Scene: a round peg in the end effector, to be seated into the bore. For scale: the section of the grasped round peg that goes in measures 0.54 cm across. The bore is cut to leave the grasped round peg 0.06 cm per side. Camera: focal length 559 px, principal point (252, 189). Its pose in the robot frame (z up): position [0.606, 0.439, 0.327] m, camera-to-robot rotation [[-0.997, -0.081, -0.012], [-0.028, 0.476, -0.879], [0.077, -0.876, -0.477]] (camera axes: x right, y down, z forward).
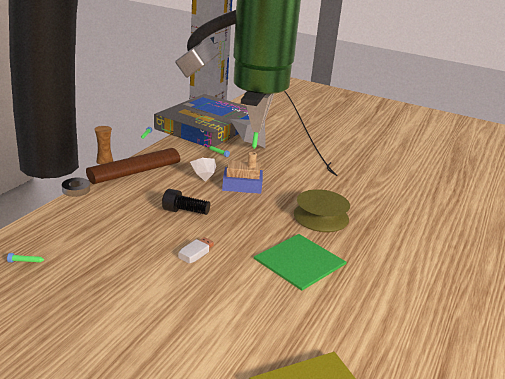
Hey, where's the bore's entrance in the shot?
(252, 153)
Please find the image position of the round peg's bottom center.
(253, 148)
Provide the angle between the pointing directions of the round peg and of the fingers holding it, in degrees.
11
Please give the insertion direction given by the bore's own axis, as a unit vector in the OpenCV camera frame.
[-0.08, 0.88, 0.48]
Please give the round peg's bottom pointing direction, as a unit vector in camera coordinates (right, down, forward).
[-0.14, 0.94, 0.30]
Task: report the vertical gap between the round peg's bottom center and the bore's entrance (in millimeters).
6.3
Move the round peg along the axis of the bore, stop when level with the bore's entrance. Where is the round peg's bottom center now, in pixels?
(253, 153)
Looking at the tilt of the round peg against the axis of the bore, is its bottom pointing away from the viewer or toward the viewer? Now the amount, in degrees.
Can't tell exactly from this view: somewhere between 25° toward and 10° away. A closer look or another angle would help.
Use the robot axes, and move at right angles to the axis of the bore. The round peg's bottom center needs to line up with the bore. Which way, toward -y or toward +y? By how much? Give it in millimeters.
Hard to tell from this view: probably between 4.0 mm -y and 9.0 mm +y. A closer look or another angle would help.
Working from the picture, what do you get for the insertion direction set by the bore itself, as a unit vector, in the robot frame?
[0.00, 0.00, -1.00]
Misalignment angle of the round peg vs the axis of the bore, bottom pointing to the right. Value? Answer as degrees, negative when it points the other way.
-3
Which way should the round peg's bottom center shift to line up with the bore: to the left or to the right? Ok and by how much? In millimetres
1.0 mm left
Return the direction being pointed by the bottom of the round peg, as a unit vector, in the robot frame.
[0.06, 0.19, -0.98]
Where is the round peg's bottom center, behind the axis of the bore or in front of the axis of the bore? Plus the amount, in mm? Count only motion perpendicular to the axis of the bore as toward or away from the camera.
Hard to tell from this view: probably between 9.0 mm in front and 3.0 mm behind. I'd look again from closer, or from another side.
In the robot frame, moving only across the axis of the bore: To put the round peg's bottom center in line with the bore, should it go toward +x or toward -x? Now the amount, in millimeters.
1.0 mm +x
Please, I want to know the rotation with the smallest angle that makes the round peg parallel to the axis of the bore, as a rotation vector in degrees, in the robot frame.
[-11, 3, 0]
